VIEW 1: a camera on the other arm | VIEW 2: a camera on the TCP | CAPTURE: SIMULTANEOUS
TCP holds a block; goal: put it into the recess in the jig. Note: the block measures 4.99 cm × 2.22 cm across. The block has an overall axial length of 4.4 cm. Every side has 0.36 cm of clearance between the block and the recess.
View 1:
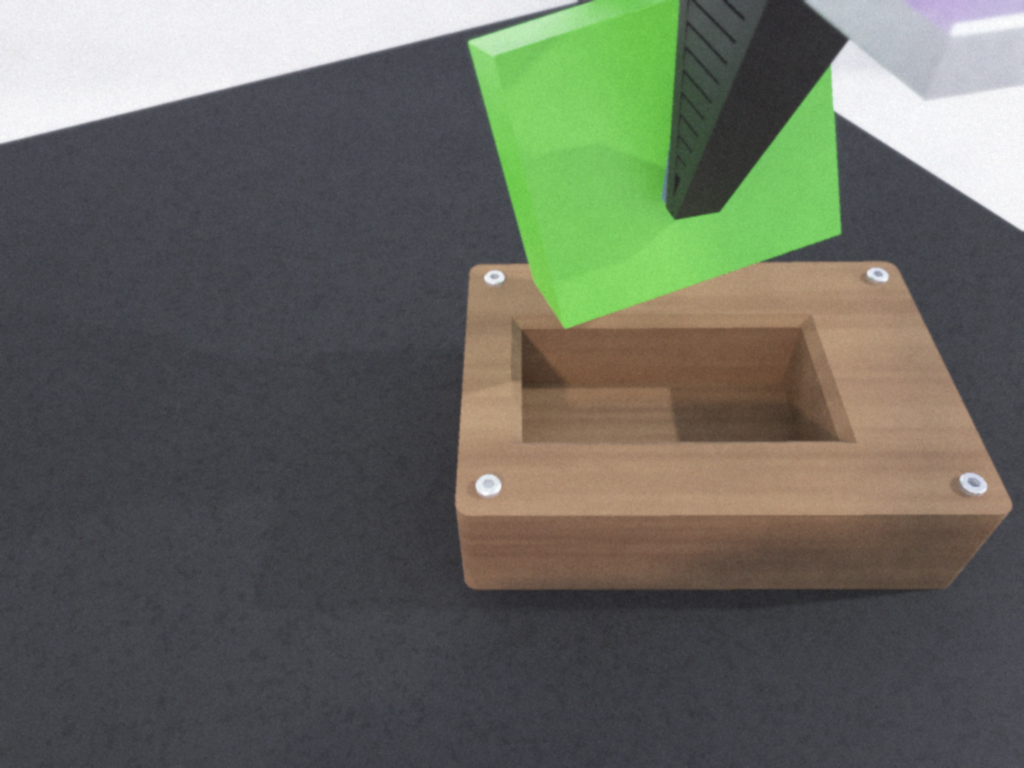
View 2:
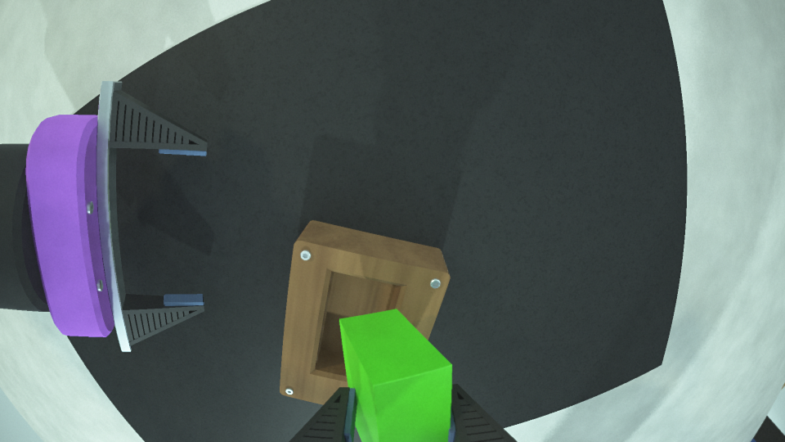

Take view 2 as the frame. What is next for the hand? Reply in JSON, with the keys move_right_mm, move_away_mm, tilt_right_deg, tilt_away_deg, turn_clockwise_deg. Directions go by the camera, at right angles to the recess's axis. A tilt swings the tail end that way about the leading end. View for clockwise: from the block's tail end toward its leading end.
{"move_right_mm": -9.9, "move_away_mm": -1.1, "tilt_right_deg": -18, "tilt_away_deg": 13, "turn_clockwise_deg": 15}
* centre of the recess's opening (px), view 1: x=671, y=374
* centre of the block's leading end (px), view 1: x=678, y=260
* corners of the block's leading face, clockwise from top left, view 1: x=534, y=282, x=776, y=200, x=840, y=234, x=565, y=329
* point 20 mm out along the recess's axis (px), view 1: x=686, y=295
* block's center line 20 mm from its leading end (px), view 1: x=660, y=152
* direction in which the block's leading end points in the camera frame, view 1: [0.26, 0.82, 0.50]
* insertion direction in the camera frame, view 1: [0.01, 0.67, 0.74]
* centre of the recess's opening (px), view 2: x=353, y=335
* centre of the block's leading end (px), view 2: x=373, y=369
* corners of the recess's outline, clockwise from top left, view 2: x=330, y=273, x=401, y=288, x=372, y=384, x=314, y=372
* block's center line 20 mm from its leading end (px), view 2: x=389, y=397
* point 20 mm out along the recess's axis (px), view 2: x=348, y=365
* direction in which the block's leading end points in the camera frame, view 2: [-0.33, -0.11, 0.94]
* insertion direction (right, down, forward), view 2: [0.00, -0.30, 0.96]
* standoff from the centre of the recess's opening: 19.7 mm
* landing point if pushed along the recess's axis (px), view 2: x=375, y=339
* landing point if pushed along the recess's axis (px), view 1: x=664, y=337
